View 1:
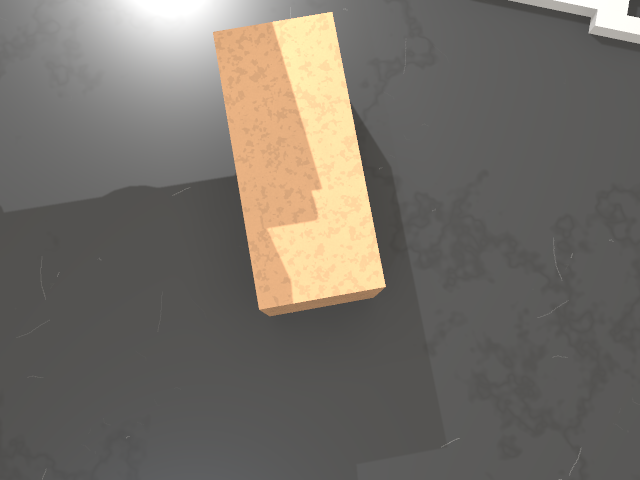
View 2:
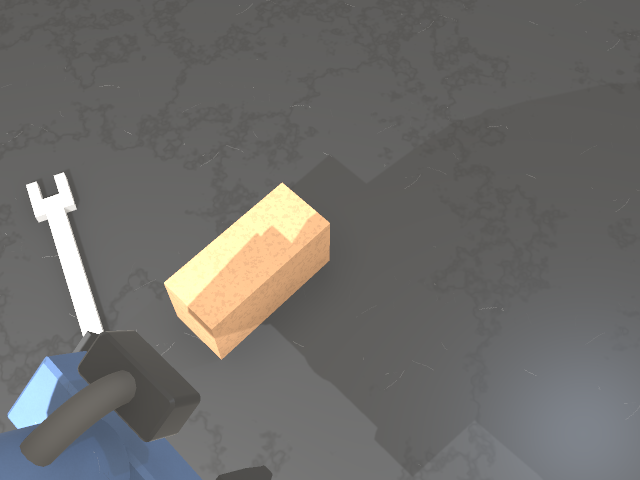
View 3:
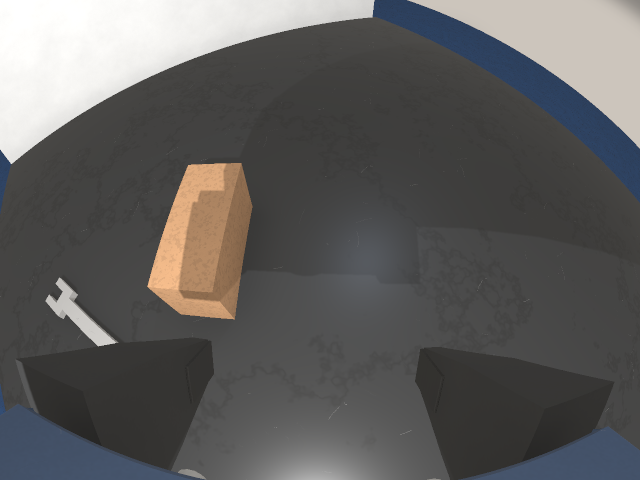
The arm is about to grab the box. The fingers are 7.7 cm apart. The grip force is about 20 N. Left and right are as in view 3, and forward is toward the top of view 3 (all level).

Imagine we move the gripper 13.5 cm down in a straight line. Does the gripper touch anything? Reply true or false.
true
